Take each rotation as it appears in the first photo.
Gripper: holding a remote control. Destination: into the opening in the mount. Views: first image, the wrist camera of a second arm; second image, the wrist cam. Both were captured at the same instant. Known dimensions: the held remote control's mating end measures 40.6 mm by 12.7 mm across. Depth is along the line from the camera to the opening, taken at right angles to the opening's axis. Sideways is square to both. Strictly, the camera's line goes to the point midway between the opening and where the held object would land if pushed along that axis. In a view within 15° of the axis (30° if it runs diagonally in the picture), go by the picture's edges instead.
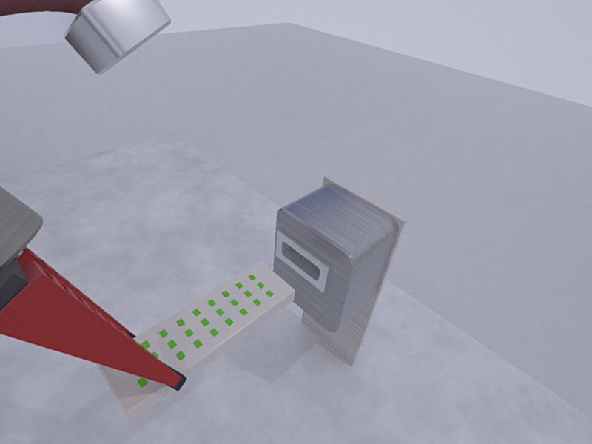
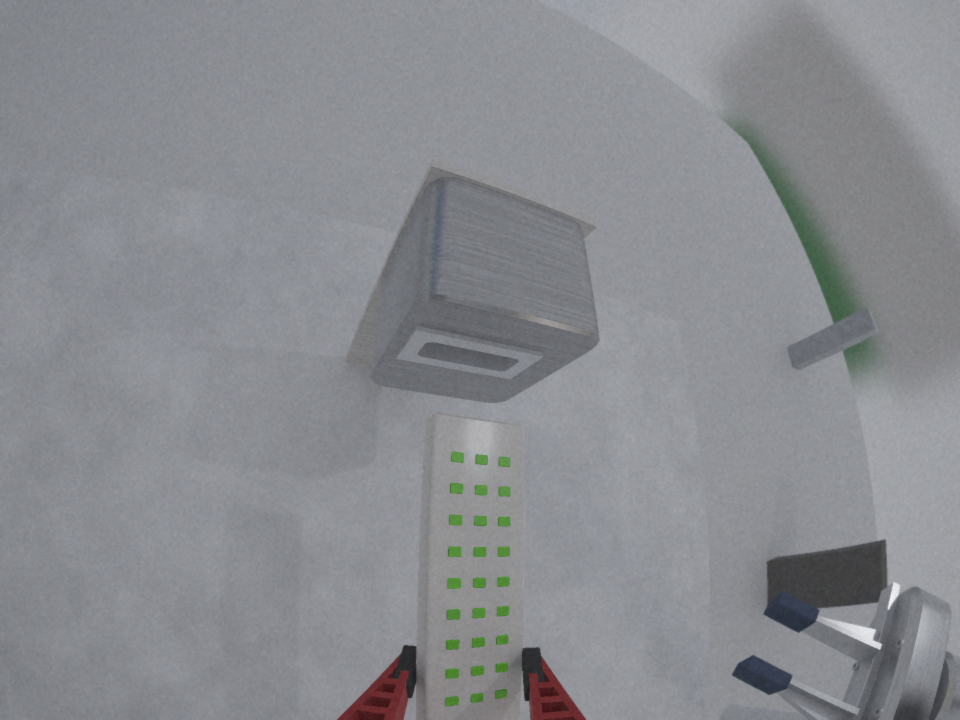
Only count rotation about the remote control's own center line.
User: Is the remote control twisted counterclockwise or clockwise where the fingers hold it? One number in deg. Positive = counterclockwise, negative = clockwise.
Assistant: -28
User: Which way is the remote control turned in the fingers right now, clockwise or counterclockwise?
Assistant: clockwise
